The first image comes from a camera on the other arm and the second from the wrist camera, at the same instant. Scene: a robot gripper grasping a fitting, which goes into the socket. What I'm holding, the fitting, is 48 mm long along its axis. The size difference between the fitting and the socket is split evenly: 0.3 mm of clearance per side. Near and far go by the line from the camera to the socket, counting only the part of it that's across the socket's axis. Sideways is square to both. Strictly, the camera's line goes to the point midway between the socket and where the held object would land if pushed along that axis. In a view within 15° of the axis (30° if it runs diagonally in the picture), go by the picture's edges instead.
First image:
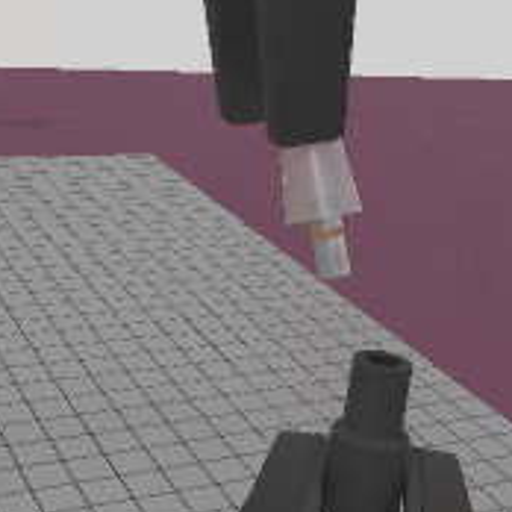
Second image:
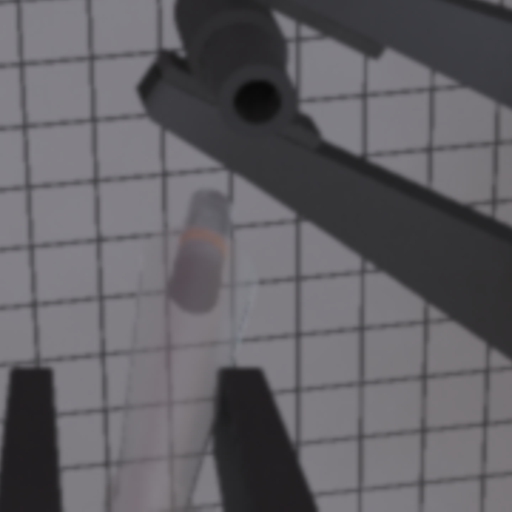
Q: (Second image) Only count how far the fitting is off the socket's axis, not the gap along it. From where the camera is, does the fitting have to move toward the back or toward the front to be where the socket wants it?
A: front

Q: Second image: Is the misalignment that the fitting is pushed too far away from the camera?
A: Yes

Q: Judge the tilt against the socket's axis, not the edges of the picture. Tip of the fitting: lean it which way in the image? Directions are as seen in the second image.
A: Left

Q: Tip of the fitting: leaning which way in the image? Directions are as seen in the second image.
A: Right

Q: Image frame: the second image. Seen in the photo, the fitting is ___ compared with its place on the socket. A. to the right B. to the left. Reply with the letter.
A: B

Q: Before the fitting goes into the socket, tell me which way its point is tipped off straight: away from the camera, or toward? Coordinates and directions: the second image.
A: Toward

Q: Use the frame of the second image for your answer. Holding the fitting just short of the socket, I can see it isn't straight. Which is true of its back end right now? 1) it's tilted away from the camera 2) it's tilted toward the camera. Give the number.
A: 1
